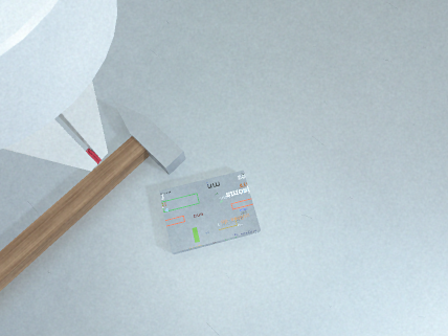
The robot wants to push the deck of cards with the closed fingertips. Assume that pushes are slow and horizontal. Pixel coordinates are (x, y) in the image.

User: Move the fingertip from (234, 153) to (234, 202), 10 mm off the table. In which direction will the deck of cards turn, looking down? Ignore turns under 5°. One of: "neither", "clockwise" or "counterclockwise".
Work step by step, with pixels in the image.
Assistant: In the image, it goes mostly down.
The center of mass is at (209, 211).
The push's line passes right of the center of mass.
Pushing down, right of the center of mass, turns it clockwise.
Answer: clockwise
